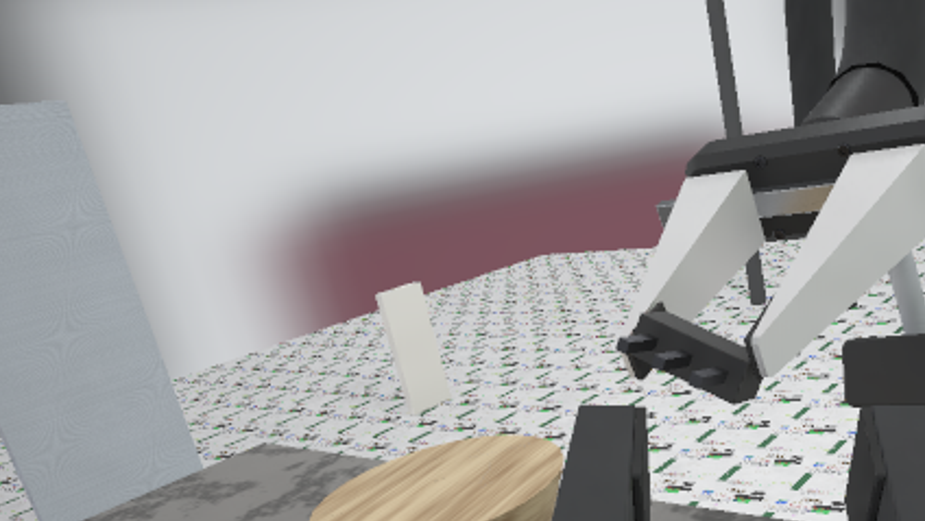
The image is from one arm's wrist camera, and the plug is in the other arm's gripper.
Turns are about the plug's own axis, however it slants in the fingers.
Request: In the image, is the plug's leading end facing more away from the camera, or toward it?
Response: toward

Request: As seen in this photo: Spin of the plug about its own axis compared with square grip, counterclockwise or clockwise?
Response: clockwise

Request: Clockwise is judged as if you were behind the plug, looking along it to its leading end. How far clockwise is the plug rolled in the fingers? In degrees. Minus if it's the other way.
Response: -25

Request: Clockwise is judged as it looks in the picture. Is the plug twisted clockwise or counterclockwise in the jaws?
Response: clockwise
